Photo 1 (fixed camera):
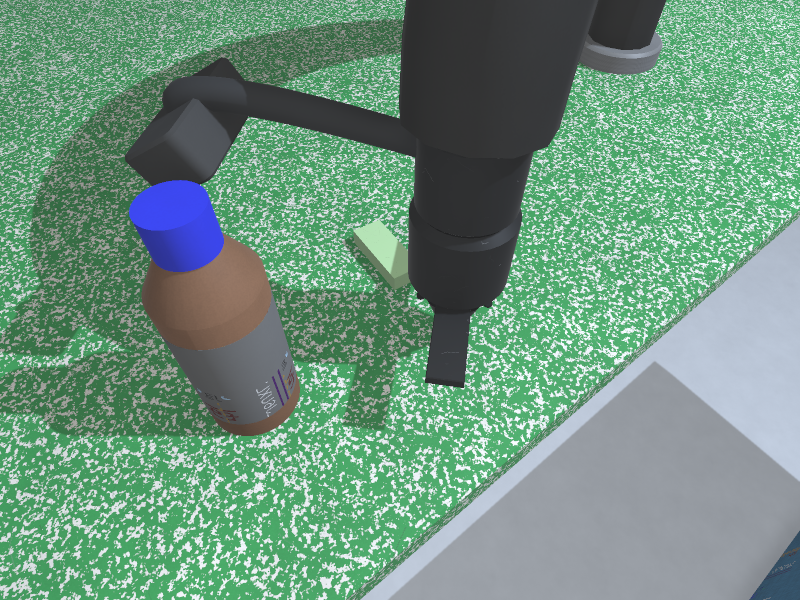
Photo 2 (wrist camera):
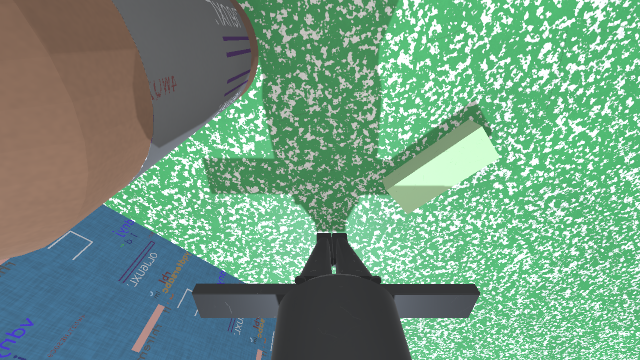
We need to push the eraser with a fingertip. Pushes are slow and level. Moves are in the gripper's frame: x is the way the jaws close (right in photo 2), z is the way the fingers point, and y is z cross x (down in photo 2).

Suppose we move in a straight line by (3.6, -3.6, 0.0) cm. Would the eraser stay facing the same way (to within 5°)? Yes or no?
Yes

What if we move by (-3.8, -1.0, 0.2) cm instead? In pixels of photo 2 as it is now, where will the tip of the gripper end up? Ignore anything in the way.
(272, 222)

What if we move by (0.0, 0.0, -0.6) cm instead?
(332, 244)
